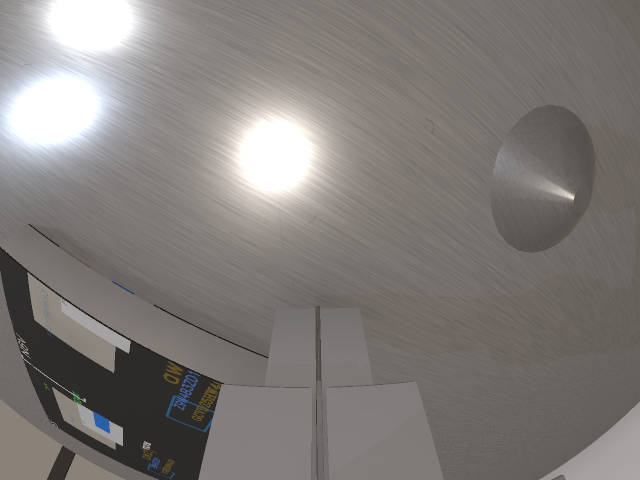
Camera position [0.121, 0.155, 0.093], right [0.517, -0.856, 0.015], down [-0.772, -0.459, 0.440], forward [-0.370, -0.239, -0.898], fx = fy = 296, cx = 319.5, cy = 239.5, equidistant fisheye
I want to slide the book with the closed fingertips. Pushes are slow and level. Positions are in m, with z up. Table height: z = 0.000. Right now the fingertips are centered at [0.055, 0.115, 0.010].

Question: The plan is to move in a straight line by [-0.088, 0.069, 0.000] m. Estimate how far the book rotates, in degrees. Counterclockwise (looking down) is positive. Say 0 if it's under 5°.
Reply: 12
